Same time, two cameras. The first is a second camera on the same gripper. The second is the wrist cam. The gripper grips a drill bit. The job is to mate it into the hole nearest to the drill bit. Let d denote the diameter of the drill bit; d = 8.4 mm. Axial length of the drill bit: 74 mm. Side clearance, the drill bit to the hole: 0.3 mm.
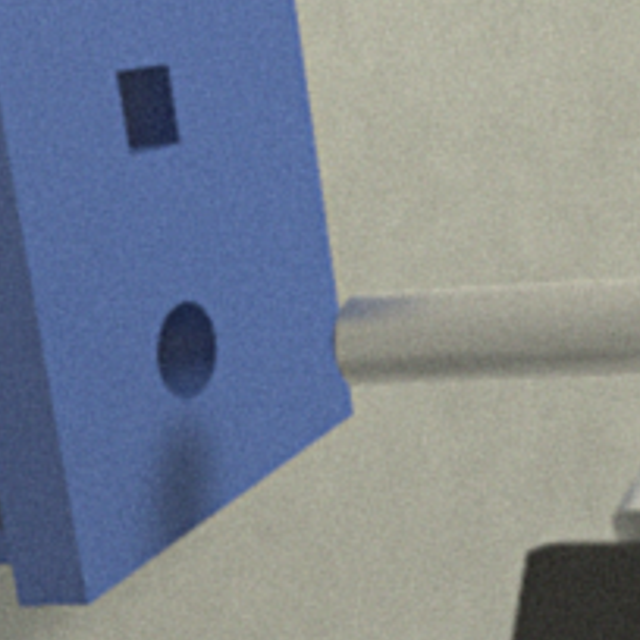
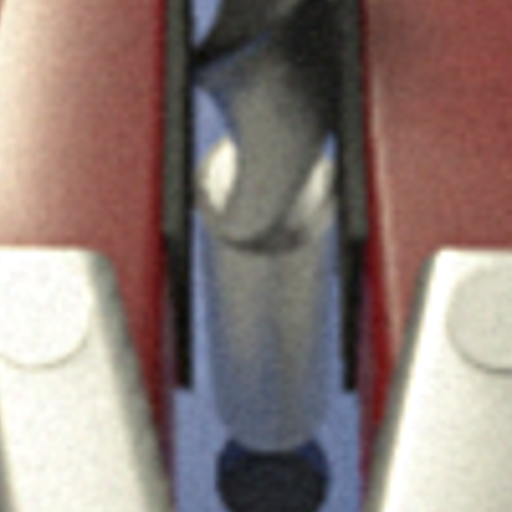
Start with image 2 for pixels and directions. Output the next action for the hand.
It's lined up and straight, so guide it straight in.
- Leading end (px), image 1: x=350, y=341
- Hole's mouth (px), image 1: x=187, y=350
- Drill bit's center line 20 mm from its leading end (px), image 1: x=565, y=330
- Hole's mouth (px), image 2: x=272, y=475
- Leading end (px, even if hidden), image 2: x=271, y=397
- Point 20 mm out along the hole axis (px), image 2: x=272, y=375
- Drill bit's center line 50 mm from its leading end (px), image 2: x=262, y=38
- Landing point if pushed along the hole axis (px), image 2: x=271, y=473
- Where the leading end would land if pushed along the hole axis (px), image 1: x=188, y=348
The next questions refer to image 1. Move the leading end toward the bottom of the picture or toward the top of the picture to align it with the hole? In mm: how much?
Down, 0.2 mm
